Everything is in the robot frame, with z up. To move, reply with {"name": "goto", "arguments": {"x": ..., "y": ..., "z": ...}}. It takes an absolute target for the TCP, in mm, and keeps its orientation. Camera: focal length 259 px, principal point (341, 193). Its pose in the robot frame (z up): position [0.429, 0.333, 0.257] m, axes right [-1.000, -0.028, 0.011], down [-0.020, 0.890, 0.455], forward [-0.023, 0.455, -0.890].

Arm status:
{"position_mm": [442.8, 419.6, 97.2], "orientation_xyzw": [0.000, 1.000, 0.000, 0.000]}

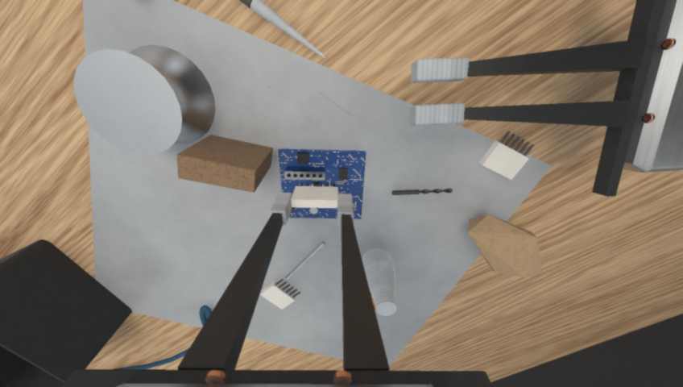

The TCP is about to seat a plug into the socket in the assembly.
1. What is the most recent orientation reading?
[0.000, 1.000, 0.000, 0.000]
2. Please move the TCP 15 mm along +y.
{"name": "goto", "arguments": {"x": 442.8, "y": 434.6, "z": 97.2}}
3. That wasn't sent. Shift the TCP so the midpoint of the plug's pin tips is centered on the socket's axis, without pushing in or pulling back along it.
{"name": "goto", "arguments": {"x": 453.9, "y": 416.4, "z": 97.2}}
